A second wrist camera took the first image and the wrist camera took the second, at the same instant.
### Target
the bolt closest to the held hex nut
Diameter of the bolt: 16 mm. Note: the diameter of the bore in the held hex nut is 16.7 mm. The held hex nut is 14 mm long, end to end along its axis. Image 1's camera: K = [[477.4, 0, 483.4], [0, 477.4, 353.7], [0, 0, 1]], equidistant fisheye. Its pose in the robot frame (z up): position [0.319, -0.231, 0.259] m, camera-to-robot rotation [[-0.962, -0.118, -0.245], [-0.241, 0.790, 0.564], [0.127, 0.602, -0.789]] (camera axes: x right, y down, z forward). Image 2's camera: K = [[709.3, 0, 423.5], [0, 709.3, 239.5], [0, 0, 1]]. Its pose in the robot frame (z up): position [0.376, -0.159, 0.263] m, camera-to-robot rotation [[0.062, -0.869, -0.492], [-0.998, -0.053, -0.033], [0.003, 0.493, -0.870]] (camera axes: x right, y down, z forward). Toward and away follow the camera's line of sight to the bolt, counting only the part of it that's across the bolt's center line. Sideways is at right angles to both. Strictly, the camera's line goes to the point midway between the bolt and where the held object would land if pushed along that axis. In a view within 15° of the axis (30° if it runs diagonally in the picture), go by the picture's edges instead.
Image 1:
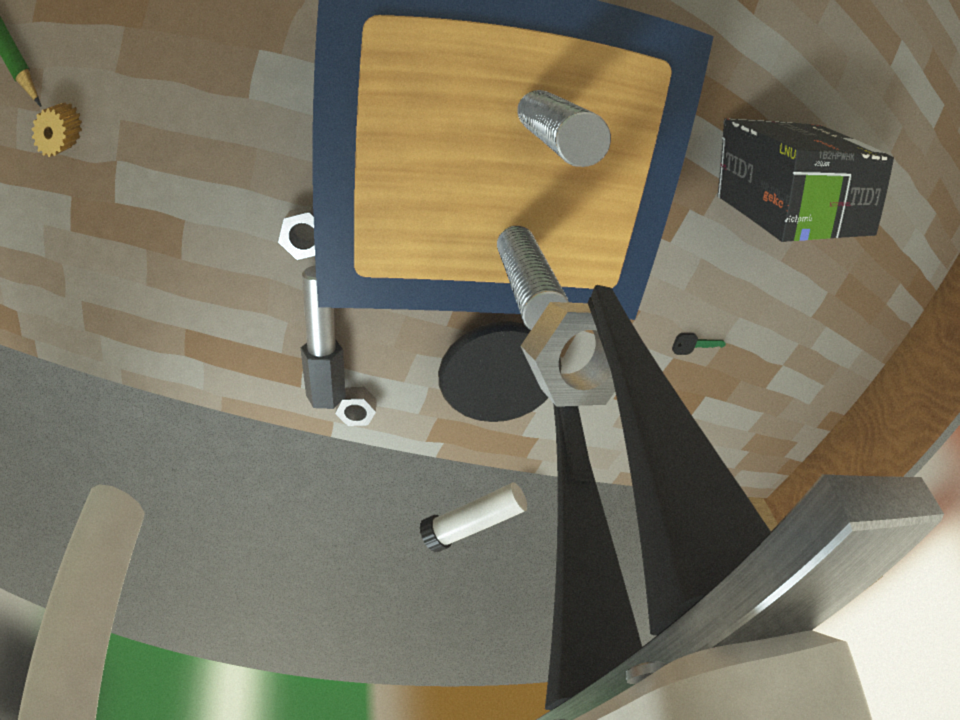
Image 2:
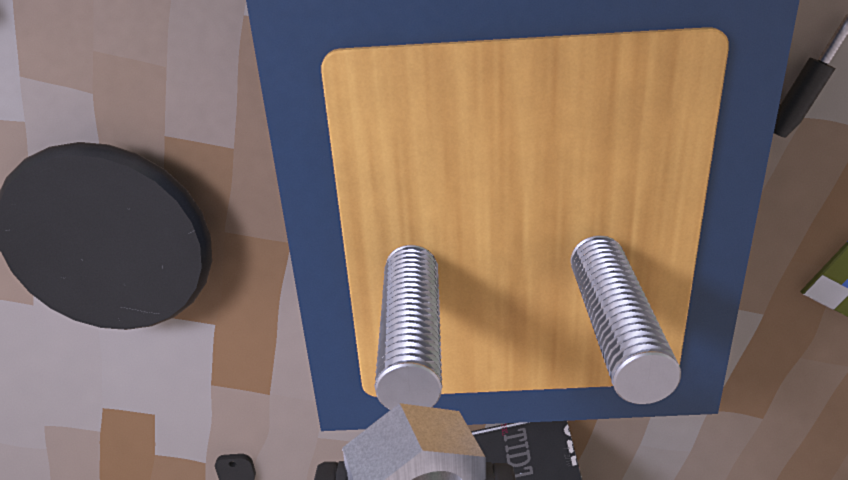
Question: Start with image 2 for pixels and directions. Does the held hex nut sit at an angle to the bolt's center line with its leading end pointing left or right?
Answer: left
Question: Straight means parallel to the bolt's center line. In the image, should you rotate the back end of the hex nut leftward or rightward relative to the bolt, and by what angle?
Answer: Leftward, 20°
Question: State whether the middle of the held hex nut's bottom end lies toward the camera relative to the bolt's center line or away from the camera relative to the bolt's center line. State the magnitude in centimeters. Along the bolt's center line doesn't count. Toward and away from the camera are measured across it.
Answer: 0.31 cm away
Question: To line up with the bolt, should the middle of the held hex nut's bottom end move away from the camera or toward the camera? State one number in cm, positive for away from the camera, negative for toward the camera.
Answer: -0.31
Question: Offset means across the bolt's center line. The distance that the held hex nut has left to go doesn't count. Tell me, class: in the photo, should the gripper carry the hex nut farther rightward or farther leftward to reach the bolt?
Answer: It should carry it farther rightward.
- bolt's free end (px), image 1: (547, 313)
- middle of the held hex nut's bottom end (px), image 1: (569, 346)
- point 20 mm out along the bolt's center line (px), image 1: (563, 351)
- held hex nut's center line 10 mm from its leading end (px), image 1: (582, 356)
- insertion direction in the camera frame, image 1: [-0.13, -0.60, 0.79]
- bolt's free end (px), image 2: (408, 390)
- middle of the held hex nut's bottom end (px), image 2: (403, 452)
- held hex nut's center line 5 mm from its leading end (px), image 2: (411, 470)
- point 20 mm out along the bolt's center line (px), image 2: (406, 456)
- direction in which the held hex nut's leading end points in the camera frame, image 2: [-0.35, -0.48, 0.80]
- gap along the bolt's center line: 1.60 cm
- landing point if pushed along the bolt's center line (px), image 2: (405, 400)
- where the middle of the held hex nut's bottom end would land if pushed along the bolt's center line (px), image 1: (555, 316)
